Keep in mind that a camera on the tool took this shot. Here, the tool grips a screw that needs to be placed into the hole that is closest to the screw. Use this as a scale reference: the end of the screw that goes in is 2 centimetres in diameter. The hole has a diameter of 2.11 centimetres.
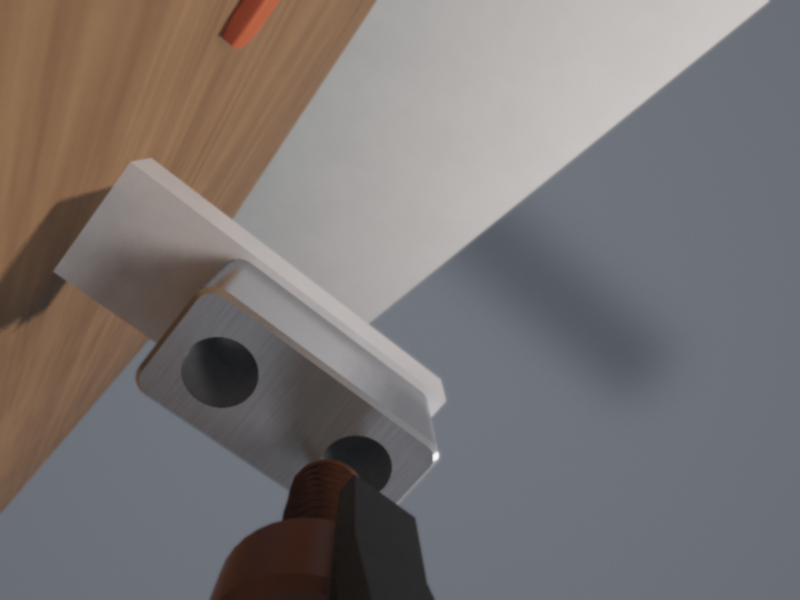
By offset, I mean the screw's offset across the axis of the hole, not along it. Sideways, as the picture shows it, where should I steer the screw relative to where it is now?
Further right

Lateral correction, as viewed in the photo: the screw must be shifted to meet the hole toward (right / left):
Right

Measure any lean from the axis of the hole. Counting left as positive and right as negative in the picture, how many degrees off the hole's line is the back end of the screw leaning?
2°

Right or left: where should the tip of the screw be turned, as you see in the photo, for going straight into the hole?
left

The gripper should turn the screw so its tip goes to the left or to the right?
So the tip goes to the left.
